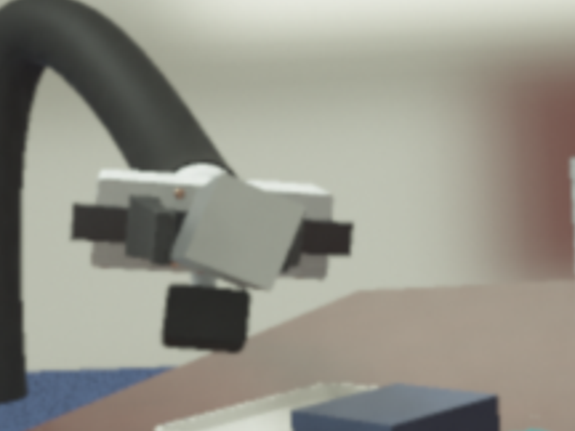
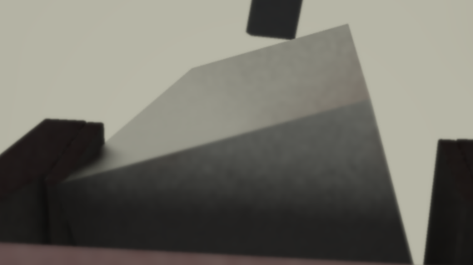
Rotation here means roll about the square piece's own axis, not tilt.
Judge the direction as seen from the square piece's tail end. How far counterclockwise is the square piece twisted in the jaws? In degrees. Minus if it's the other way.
19

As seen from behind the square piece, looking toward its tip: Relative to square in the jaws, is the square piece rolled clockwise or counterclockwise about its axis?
Counterclockwise

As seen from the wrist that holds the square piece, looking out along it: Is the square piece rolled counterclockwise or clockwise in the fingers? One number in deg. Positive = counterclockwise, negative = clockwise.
19

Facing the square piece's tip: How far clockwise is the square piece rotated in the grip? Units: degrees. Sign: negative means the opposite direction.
19
